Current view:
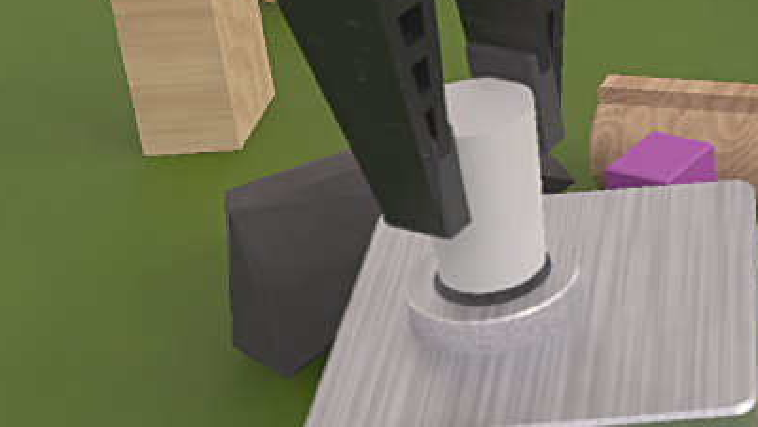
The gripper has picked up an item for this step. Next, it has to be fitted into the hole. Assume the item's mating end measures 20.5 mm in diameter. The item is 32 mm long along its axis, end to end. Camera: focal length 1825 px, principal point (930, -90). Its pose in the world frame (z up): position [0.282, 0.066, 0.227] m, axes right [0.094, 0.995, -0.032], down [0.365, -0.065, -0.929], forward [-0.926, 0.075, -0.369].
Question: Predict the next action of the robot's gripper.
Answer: It's lined up and straight, so push it straight in.
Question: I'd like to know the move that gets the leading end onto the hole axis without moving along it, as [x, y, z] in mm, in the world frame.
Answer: [-0.1, -0.1, 0.0]
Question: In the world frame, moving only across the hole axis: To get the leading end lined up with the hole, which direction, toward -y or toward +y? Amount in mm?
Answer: 0 mm
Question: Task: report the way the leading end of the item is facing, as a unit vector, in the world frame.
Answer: [0.00, 0.00, -1.00]
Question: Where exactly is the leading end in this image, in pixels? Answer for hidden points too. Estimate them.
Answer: (492, 263)
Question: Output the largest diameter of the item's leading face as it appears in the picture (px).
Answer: 108
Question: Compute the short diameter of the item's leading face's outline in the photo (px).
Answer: 54
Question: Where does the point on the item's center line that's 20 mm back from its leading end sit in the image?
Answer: (478, 165)
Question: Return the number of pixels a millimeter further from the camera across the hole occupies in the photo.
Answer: 2.9
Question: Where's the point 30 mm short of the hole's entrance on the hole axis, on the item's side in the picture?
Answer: (471, 124)
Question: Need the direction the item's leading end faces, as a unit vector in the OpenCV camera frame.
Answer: [0.03, 0.93, 0.37]
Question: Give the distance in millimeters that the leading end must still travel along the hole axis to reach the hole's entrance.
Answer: 2 mm
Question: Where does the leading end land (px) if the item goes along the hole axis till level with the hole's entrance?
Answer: (493, 272)
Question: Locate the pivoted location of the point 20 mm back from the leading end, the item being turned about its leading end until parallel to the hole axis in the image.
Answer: (478, 165)
